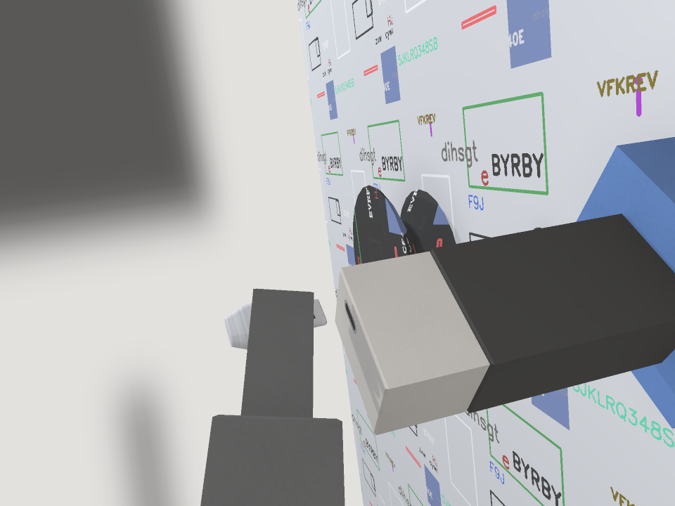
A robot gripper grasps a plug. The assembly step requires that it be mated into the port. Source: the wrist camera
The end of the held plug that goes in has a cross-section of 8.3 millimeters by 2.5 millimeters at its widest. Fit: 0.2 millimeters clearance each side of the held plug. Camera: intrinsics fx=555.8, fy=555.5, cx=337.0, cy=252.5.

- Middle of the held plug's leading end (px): (322, 311)
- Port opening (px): (350, 316)
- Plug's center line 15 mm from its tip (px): (268, 323)
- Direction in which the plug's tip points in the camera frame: [0.93, -0.17, 0.31]
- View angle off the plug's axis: 74 deg
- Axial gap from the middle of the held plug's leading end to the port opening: 6.9 mm
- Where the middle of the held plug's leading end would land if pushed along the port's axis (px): (346, 306)
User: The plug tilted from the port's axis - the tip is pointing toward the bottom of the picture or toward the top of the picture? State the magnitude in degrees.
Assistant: 1 deg up
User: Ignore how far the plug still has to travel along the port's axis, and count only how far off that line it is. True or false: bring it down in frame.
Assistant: True
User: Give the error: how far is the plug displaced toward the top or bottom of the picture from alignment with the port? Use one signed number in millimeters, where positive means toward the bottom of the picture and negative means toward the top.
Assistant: -2.8 mm
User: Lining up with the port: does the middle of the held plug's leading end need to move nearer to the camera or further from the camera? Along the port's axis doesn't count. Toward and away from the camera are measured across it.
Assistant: Nearer
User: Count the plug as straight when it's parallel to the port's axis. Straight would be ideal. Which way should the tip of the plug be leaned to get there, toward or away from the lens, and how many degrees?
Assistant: Toward the lens, 5°
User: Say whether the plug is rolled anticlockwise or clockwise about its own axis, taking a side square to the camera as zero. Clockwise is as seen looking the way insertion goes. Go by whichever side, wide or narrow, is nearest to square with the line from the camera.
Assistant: Anticlockwise
